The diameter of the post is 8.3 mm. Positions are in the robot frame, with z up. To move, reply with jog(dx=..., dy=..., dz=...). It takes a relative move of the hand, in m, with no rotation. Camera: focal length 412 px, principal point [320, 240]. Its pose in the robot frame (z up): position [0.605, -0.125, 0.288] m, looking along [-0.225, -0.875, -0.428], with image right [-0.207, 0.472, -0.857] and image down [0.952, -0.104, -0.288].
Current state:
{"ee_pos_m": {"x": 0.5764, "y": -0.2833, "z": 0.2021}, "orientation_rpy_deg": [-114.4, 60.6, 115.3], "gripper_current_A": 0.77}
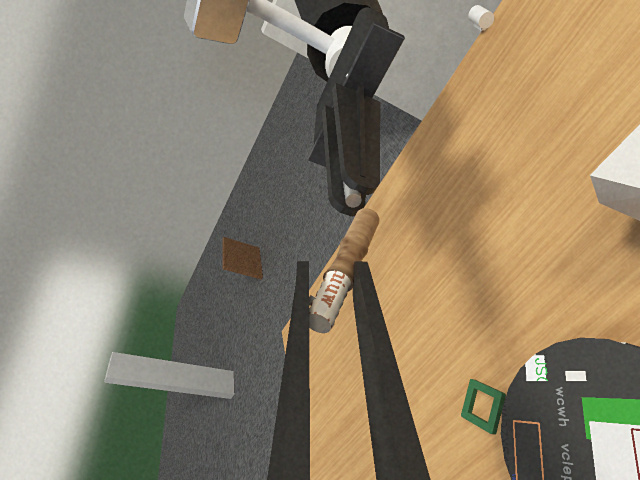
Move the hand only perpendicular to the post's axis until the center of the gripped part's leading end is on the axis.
jog(dx=-0.0022, dy=0.0005, dz=0.0090)
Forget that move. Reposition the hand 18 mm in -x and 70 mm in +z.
jog(dx=-0.0180, dy=0.0000, dz=0.0700)
